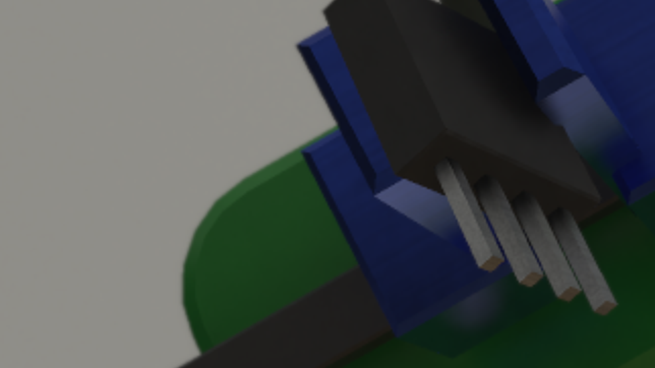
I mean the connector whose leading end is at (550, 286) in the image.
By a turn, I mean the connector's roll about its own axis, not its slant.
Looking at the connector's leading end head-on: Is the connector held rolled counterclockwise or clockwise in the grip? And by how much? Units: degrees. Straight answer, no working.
Counterclockwise, 20°
